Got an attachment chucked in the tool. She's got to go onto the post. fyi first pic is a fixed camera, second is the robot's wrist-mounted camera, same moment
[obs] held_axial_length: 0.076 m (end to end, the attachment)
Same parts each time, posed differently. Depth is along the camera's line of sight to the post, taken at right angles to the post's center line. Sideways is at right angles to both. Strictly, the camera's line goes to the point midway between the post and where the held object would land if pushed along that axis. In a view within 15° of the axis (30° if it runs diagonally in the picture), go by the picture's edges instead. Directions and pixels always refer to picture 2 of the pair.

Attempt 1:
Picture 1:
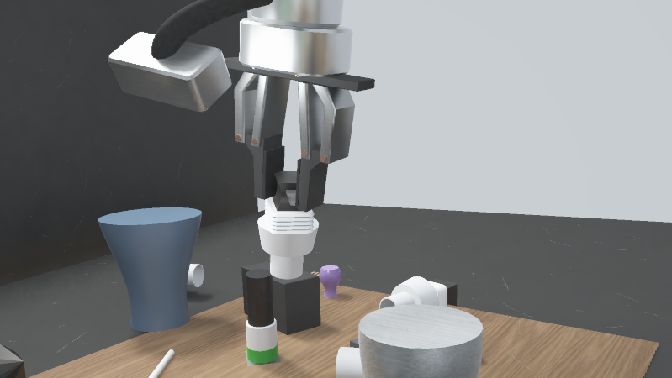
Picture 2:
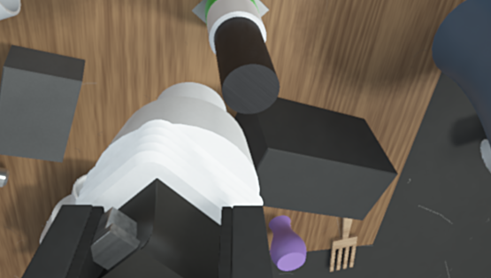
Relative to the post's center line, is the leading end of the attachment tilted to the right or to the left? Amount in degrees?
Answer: 7 degrees right

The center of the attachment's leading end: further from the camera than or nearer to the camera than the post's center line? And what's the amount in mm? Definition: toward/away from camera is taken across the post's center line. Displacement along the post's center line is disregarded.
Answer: 3.8 mm further

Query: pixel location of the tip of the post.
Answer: x=251, y=89

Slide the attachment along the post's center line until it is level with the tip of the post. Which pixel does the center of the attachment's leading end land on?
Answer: x=190, y=108

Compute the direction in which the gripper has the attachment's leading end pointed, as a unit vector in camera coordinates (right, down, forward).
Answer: [-0.04, -0.48, 0.87]

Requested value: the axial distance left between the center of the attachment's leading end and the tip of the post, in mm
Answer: 3.0

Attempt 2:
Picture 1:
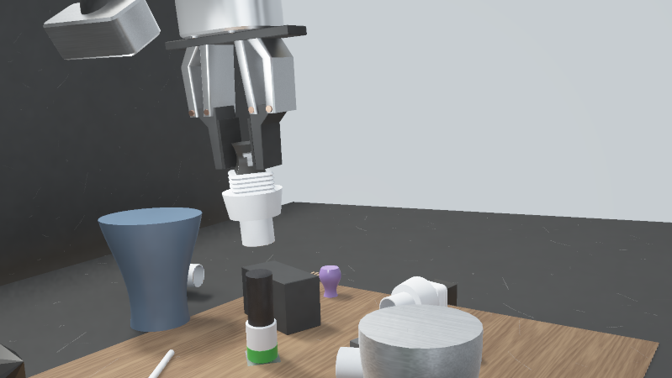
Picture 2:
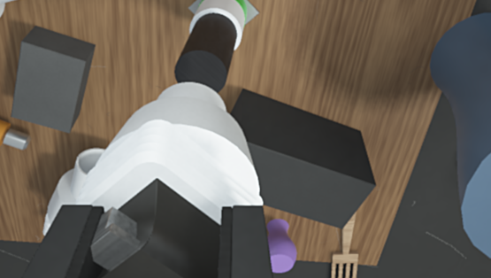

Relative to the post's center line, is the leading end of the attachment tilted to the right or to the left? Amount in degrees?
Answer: 5 degrees left

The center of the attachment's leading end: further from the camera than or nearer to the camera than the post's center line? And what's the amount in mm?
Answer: 2.0 mm further

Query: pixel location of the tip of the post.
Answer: x=200, y=74

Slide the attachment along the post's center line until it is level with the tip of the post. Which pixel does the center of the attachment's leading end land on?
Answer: x=202, y=79

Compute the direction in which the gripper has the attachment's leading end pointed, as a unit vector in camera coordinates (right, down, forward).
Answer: [-0.04, -0.48, 0.87]

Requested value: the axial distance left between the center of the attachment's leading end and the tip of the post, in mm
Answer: 24.6
